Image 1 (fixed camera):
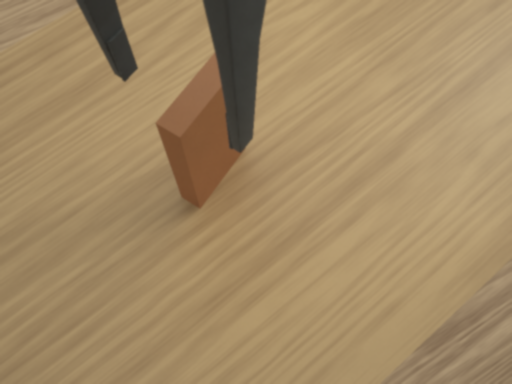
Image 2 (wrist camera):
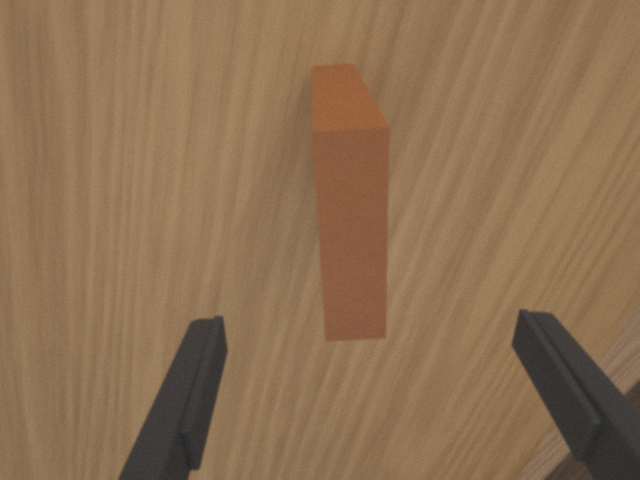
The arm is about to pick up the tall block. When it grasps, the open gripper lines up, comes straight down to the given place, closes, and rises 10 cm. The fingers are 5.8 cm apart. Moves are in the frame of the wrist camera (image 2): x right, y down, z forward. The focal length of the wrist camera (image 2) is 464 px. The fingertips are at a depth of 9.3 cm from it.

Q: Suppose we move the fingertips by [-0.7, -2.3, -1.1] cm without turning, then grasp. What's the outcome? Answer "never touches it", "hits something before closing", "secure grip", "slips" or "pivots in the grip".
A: never touches it

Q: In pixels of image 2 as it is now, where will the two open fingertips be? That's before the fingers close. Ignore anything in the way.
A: [174, 217] and [501, 210]

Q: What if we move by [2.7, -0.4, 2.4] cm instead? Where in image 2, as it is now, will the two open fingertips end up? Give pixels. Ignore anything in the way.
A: [353, 299] and [582, 294]

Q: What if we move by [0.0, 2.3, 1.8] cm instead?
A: [241, 413] and [483, 407]

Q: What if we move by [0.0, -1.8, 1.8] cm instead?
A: [241, 242] and [482, 237]

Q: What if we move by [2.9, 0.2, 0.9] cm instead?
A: [365, 335] and [629, 329]
